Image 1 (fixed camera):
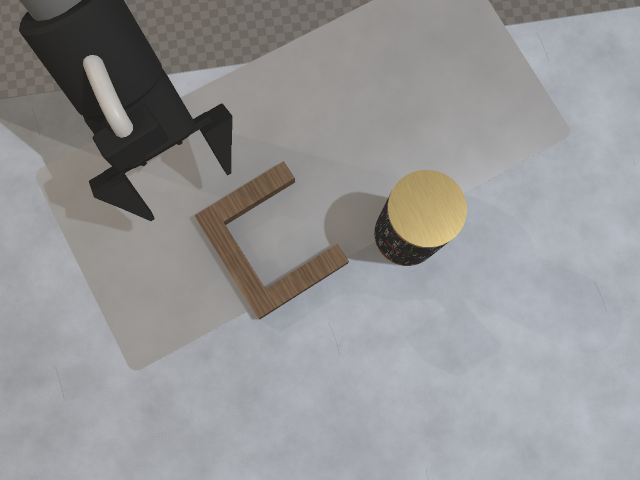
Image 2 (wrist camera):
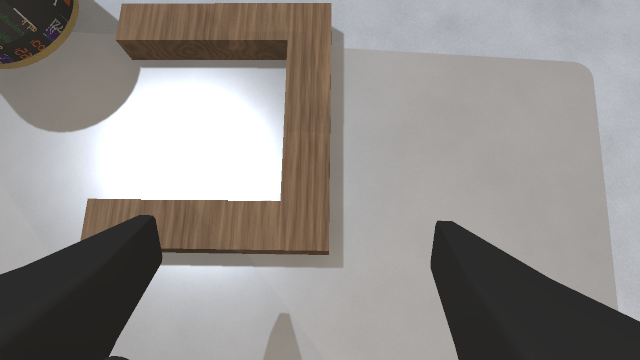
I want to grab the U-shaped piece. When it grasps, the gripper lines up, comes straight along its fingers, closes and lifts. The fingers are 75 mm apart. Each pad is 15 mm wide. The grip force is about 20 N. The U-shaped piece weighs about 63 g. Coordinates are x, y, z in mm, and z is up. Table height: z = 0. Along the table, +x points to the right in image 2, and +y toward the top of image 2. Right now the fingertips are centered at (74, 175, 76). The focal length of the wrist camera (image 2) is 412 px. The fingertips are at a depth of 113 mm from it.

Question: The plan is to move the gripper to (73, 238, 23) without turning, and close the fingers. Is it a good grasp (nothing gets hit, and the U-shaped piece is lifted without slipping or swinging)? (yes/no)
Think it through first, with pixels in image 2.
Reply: Open fingertips: (220, 110) and (391, 112)
Their height above the table: 23 mm
Way in: clear.
Between the pads: nothing. They close 1 mm short of it.
Answer: no

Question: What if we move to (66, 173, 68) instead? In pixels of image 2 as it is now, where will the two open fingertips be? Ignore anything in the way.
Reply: (144, 249) and (401, 254)

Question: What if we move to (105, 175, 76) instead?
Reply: (273, 237) and (551, 243)

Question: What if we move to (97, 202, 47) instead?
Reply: (262, 175) and (472, 178)

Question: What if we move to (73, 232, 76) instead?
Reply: (177, 56) and (417, 58)
